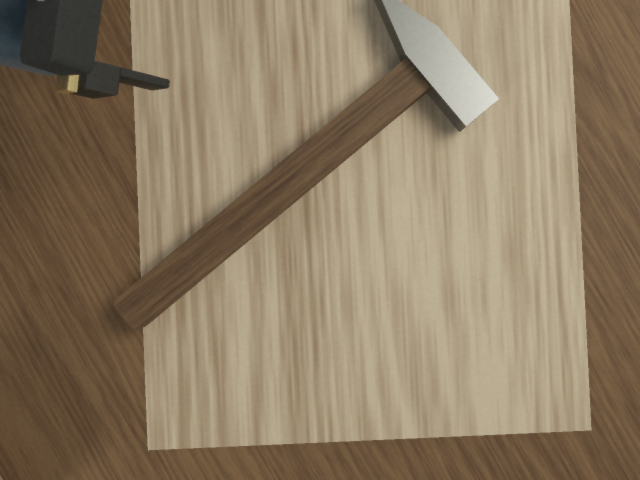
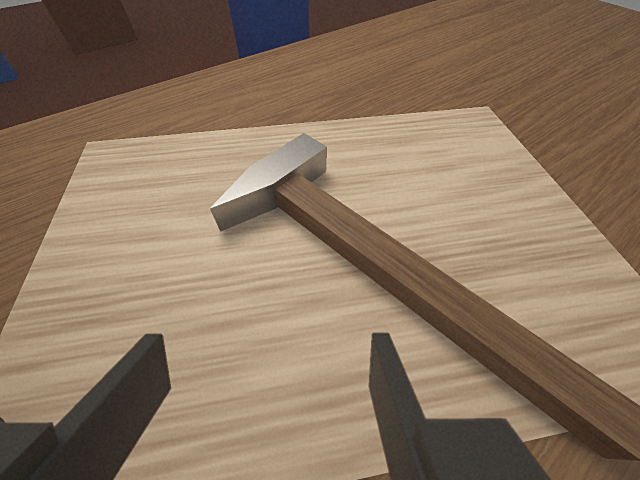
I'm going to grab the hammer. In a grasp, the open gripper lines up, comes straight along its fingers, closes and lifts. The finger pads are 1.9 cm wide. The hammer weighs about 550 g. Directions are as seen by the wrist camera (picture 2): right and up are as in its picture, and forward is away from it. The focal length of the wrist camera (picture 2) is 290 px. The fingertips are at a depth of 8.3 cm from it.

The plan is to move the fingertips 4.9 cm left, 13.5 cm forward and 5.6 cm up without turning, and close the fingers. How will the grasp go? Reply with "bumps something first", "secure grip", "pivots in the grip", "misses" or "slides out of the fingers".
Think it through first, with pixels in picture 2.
Open fingertips: (197, 210) and (274, 210)
Their height above the table: 1.3 cm
Way in: clear.
The fingers overlap it by 1.5 cm from their tips.
Width at the pads: 2.4 cm
Once gripped, the pads press on it about 15° from head-on.
Weight: about 550 g
Center of mass: (294, 188)
That's more twist than the pads can resist.
Answer: pivots in the grip
